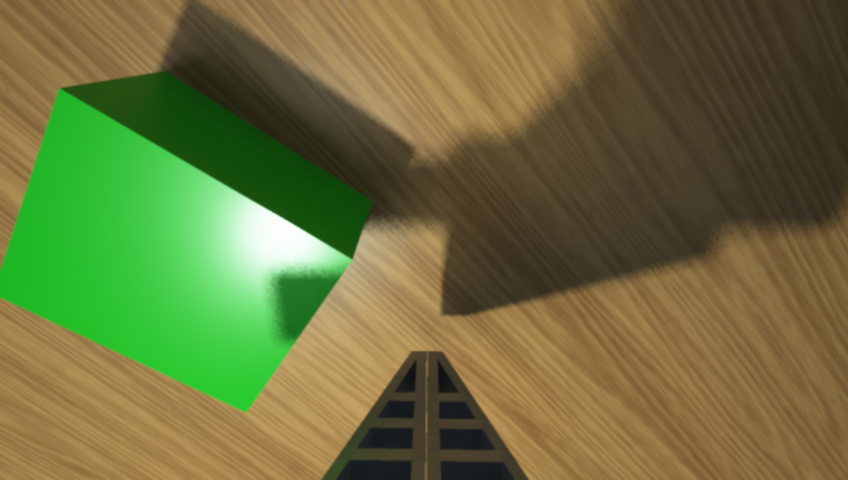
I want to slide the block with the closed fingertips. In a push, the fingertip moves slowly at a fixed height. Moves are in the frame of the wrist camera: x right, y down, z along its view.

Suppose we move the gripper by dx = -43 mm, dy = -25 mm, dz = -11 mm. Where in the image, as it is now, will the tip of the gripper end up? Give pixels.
[277, 291]

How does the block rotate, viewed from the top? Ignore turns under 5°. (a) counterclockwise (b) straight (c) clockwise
b
